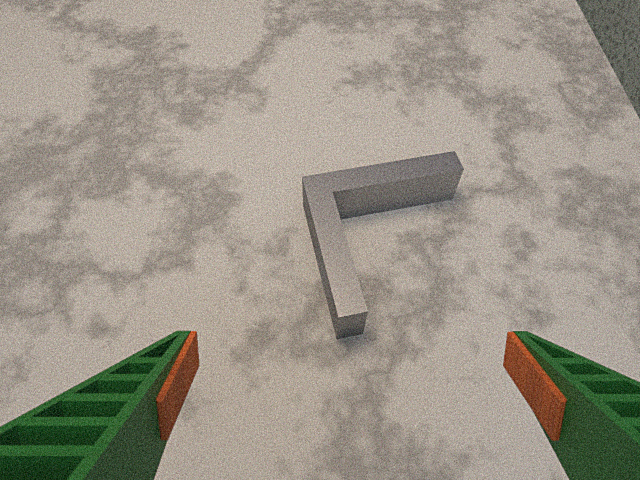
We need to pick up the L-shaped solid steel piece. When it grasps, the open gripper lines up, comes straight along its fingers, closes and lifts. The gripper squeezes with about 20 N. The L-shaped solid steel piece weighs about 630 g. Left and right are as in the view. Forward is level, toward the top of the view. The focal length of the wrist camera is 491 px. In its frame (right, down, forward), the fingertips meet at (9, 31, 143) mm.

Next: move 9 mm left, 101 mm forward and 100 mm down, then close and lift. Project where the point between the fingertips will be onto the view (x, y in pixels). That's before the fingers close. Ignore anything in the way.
(318, 240)

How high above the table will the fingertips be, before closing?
20 mm

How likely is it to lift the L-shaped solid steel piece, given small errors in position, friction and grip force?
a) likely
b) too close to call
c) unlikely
a

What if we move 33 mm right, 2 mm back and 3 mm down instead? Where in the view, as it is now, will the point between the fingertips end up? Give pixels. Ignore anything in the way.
(462, 358)

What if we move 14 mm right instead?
(400, 348)

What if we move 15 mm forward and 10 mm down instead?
(348, 315)

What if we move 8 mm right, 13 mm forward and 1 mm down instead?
(375, 309)

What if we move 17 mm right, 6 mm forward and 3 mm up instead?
(411, 325)

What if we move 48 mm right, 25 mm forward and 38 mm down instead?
(468, 320)

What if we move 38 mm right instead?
(480, 348)

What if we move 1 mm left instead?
(349, 348)
